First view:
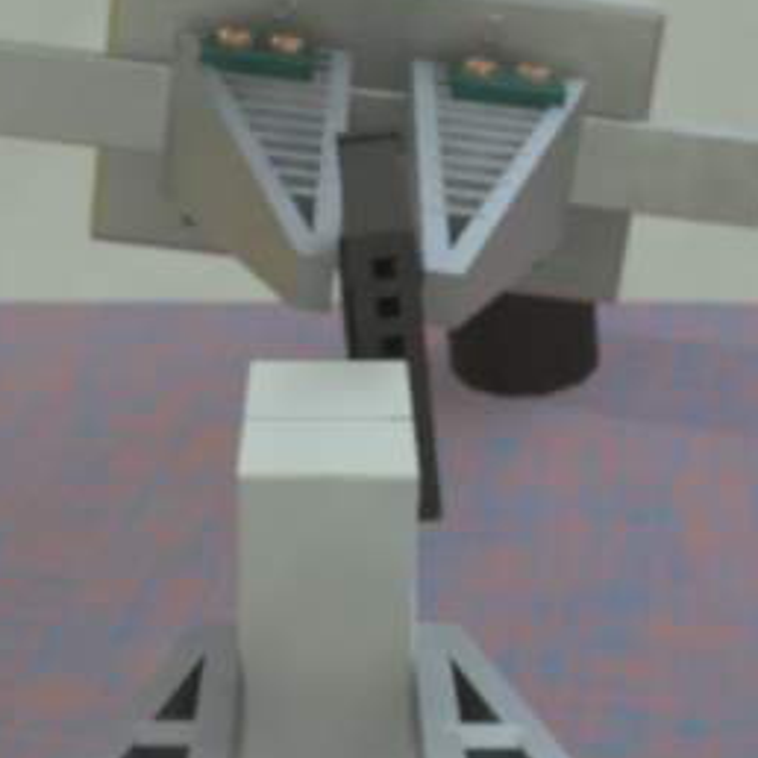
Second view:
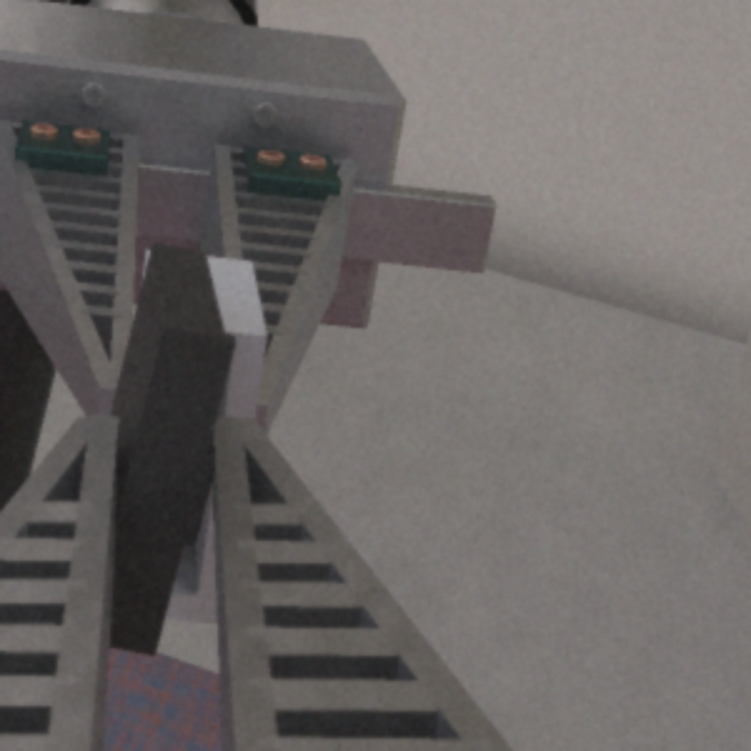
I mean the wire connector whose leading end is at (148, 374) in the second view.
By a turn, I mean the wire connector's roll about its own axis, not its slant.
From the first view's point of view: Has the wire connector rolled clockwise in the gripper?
no
